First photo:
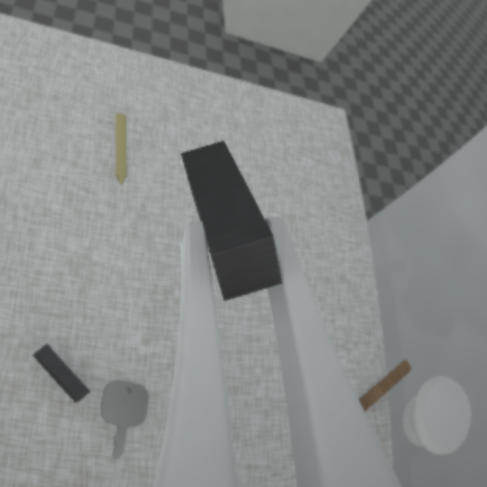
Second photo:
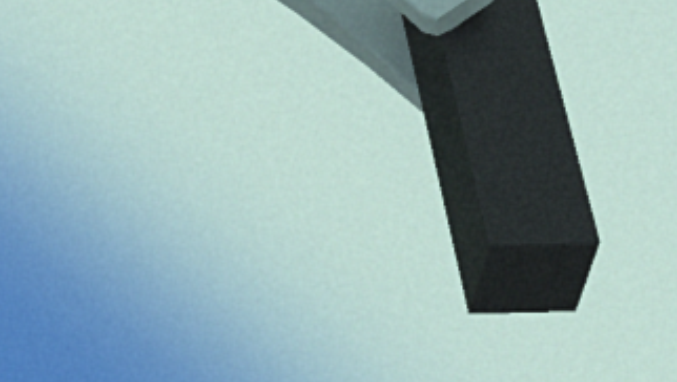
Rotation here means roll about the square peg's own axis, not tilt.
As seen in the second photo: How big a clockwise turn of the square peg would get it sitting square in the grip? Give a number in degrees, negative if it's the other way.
-17
